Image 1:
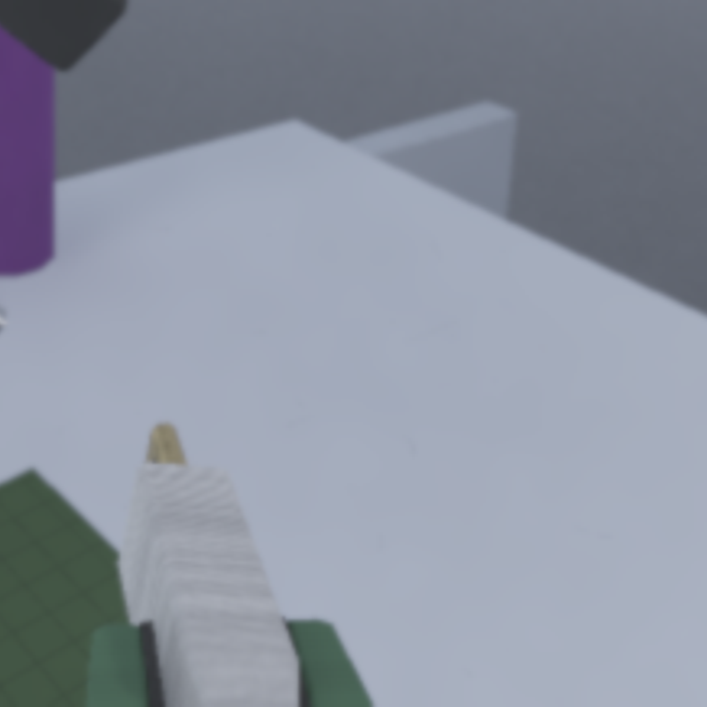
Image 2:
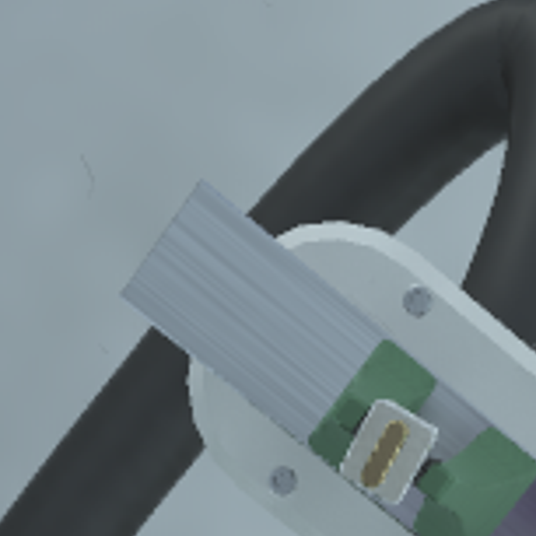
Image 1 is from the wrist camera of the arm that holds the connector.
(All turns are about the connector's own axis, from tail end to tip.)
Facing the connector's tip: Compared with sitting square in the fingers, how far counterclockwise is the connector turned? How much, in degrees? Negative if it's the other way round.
9
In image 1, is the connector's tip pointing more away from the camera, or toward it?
away
